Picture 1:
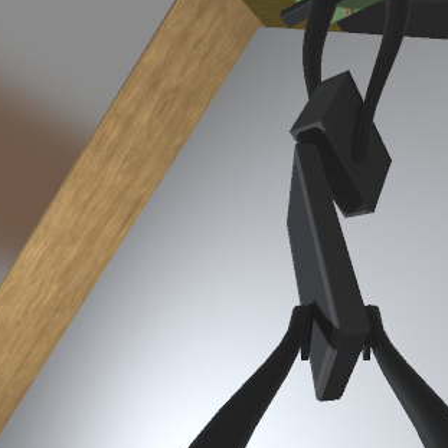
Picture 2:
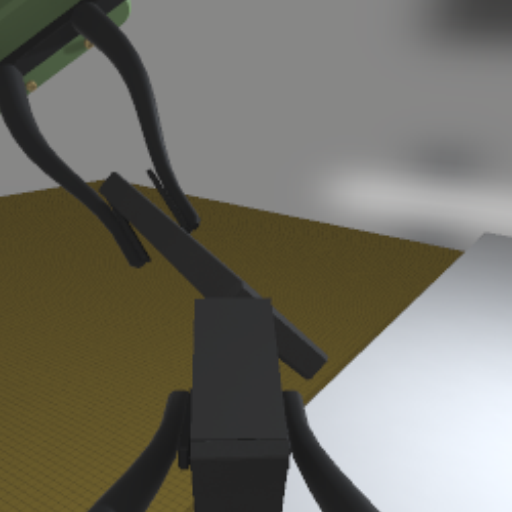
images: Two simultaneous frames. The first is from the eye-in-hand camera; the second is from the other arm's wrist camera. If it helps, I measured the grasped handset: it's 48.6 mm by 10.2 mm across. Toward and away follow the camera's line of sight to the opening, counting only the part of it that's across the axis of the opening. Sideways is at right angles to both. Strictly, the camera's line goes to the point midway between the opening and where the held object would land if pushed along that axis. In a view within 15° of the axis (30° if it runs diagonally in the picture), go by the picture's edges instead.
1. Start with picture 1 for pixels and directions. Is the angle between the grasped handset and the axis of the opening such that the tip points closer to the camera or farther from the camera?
Farther
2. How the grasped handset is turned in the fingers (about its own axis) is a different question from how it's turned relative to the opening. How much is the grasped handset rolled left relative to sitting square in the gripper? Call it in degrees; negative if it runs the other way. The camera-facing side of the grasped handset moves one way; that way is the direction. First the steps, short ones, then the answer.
Across its tip, its midline runs from (292, 186) to (307, 187)
Square in the fingers, that would run from (292, 187) to (307, 185)
So it's rolled about 11° right
Answer: -11
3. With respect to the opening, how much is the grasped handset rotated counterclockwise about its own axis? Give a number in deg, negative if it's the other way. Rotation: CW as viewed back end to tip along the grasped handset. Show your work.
Across its tip, its midline runs from (292, 186) to (307, 187)
Matched to the opening, that would run from (294, 190) to (306, 183)
So it's rolled about 40° clockwise
Answer: -40
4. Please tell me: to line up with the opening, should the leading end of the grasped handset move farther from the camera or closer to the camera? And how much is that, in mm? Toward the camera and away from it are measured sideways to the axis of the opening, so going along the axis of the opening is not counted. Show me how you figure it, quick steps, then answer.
Picture 1: tip at (300, 186), opening at (334, 175)
Picture 2: tip at (280, 337), opening at (231, 376)
Let g be the gap along the axis, d the offset away from picture 1's camera, and s the offset to the right in picture 1
s ≈ -12.6 mm
In picture 1 it looks 12.3 mm out along the axis: 0.69 g + 0.73 d + 0.03 s = 12.3
In picture 2 it looks 10.4 mm out along the axis: 0.74 g - 0.43 d - 0.51 s = 10.4
Solving: g = 10.0 mm, d = 7.9 mm
Answer: 7.9 mm closer
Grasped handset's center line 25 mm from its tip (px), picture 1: (307, 219)
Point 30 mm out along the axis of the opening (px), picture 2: (229, 305)
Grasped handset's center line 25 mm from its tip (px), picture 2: (238, 298)
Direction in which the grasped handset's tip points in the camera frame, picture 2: [0.48, 0.50, -0.72]
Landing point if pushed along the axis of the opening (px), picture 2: (284, 363)
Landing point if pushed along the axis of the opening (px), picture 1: (306, 173)
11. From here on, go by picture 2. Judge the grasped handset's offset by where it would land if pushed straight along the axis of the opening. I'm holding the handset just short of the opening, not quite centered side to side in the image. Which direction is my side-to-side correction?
Leftward.
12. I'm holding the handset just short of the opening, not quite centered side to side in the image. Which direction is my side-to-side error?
Rightward.
